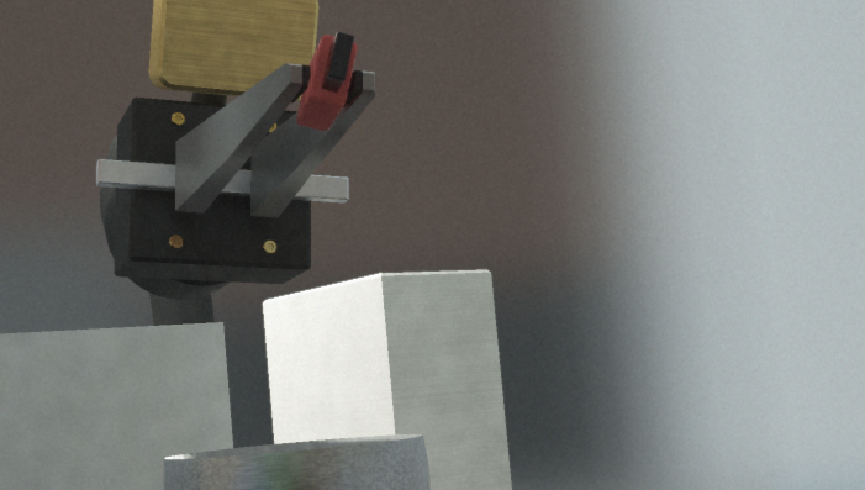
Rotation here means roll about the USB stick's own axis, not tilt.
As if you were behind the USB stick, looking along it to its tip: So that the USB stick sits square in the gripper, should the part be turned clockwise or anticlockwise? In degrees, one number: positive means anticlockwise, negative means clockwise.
-12
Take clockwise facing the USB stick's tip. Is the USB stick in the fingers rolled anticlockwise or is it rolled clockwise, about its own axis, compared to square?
clockwise
